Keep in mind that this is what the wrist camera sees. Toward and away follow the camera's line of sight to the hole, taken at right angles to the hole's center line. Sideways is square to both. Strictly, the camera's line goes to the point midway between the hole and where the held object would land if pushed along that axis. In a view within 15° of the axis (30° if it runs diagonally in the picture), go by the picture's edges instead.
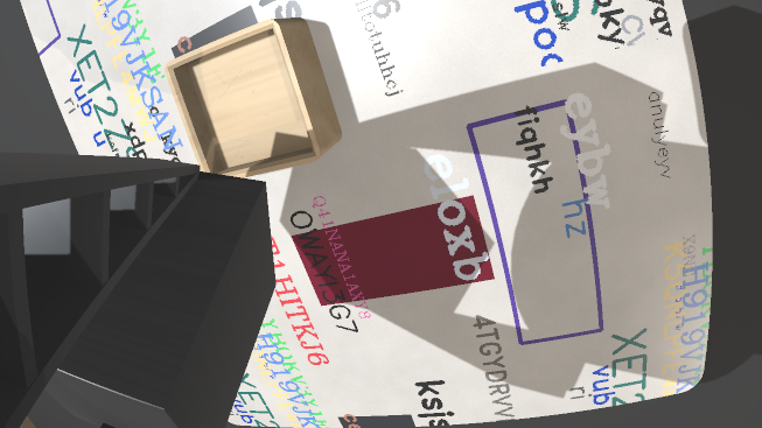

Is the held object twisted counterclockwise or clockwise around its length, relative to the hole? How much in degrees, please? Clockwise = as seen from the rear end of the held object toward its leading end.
clockwise, 25°
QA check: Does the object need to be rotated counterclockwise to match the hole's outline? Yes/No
Yes
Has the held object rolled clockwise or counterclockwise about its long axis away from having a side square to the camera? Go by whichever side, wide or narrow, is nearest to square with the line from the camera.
counterclockwise
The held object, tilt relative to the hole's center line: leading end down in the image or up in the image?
up
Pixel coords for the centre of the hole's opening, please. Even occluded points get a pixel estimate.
x=237, y=108
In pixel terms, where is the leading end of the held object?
x=201, y=225
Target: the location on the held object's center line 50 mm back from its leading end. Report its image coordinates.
x=134, y=358
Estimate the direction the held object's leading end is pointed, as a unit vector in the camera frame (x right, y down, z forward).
[0.23, -0.71, 0.66]
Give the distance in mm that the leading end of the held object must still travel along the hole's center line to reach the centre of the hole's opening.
43.4 mm
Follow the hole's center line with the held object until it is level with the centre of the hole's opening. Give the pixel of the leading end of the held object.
x=261, y=179
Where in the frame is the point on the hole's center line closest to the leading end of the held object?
x=168, y=138
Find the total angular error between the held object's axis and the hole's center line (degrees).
21°
